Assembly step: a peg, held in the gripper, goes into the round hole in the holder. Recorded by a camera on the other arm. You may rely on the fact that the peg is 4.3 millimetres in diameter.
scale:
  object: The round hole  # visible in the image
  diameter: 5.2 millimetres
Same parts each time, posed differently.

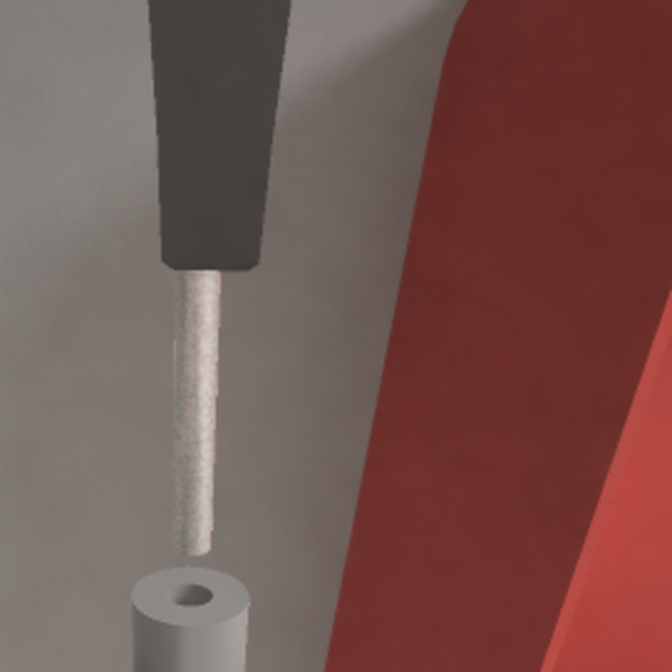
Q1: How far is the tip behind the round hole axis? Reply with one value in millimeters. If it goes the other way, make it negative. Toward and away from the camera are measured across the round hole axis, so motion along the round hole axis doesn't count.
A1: 0

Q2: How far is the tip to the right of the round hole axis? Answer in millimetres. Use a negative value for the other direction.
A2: 0

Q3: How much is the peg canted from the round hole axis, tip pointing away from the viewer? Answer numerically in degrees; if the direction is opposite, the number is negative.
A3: 0
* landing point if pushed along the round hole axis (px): (190,595)

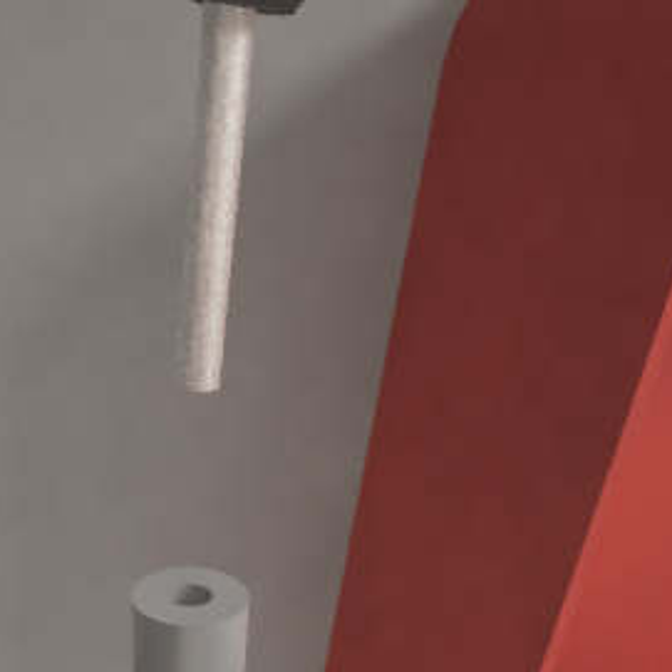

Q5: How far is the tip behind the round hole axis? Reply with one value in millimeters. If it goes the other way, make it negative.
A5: -2

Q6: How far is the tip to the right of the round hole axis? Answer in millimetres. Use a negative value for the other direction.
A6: 0

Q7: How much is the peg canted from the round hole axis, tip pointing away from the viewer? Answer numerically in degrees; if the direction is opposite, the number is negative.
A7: -2
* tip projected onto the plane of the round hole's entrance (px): (191,604)

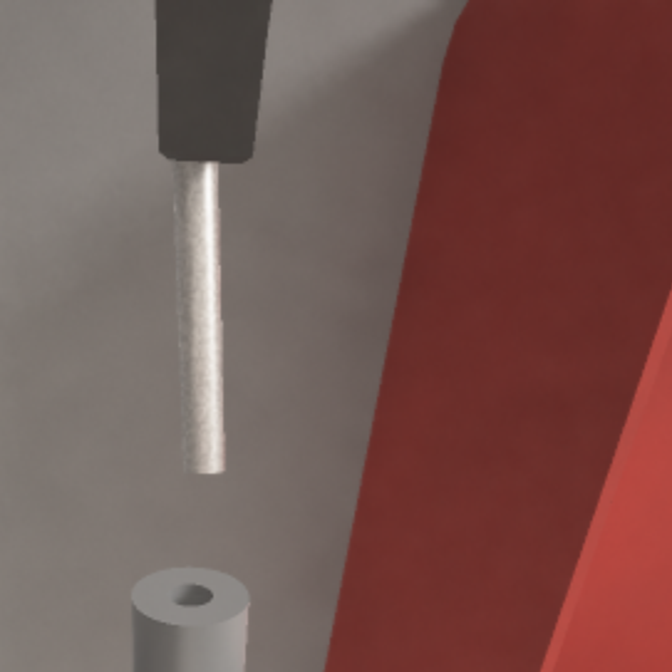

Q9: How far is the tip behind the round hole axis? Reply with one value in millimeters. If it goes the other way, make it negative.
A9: 0

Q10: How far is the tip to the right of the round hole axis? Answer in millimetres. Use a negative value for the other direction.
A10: 1

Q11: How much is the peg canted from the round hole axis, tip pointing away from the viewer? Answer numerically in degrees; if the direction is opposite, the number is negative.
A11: -15
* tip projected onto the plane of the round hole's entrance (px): (200,597)

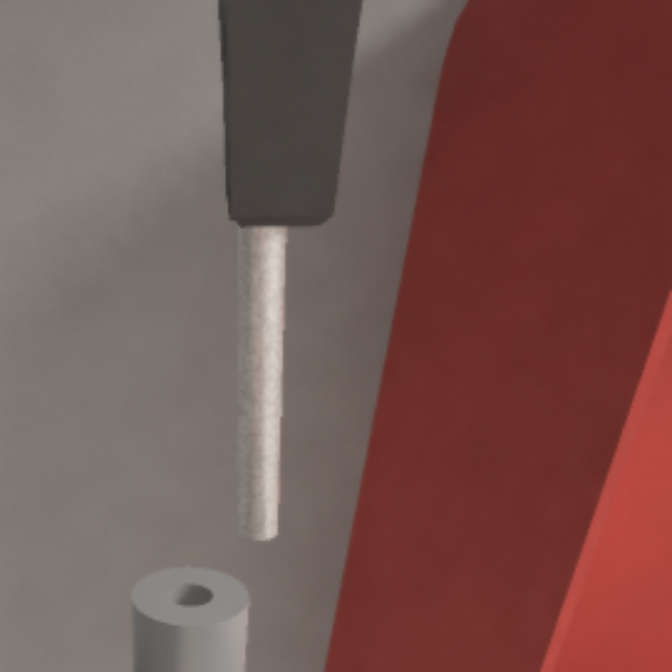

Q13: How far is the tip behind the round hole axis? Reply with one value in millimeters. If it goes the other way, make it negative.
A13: -3

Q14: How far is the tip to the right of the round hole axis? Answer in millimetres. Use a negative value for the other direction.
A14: 7

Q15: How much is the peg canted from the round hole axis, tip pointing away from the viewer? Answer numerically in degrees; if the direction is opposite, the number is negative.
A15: -3
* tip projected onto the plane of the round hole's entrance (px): (252,610)

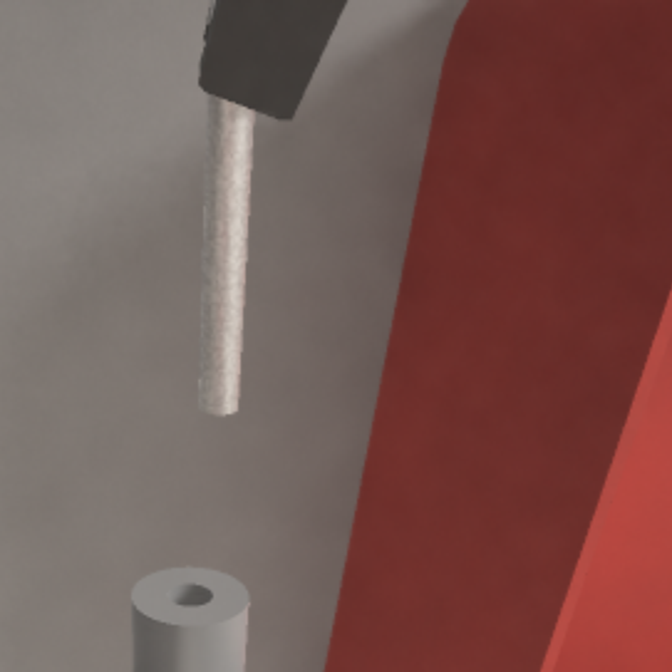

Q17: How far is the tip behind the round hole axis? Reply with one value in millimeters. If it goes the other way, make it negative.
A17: 6

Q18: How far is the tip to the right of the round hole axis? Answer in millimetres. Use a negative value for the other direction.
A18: 2

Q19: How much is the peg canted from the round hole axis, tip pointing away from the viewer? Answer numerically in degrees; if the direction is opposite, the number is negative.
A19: 1
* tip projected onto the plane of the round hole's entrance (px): (211,572)

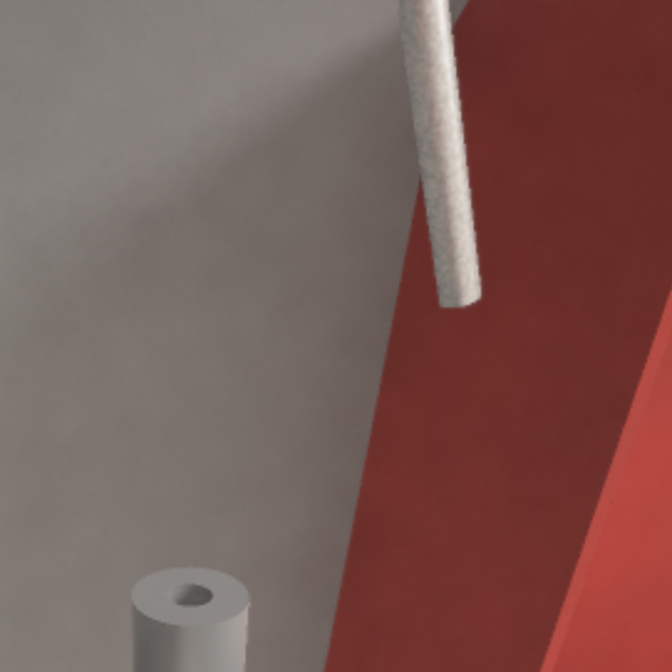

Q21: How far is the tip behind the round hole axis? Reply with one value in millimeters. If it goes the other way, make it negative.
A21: 15

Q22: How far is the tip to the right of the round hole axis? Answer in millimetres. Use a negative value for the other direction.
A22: 26

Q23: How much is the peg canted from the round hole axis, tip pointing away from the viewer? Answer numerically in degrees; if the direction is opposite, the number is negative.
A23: 8
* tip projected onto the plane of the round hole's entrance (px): (414,556)

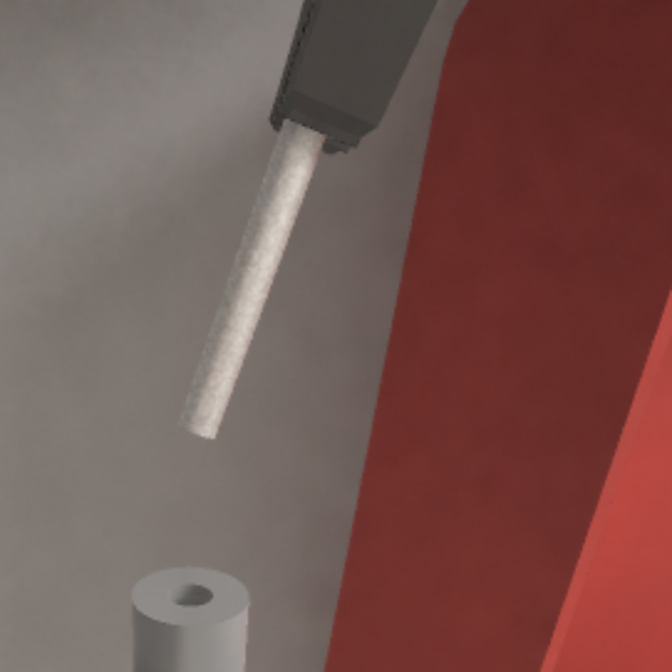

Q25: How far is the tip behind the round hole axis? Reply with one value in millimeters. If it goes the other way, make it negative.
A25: 5

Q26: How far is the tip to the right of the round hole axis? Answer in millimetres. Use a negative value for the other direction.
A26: 0

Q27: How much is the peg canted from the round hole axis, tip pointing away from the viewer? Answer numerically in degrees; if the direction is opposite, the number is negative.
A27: -10
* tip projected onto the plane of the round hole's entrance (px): (192,574)

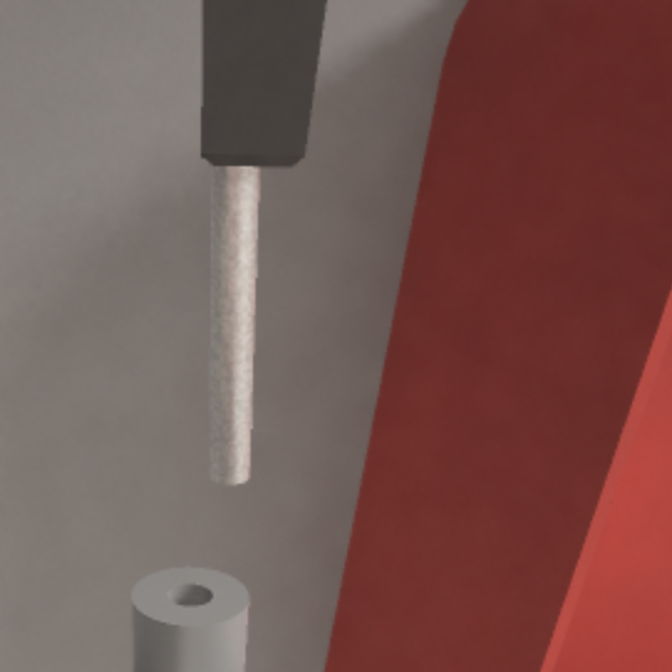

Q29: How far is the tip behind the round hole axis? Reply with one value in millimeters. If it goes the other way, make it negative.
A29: 1

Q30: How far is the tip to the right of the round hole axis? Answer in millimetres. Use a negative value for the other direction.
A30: 4

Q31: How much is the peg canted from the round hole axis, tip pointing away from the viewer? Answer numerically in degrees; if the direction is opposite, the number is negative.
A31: 2
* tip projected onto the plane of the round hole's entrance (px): (224,590)
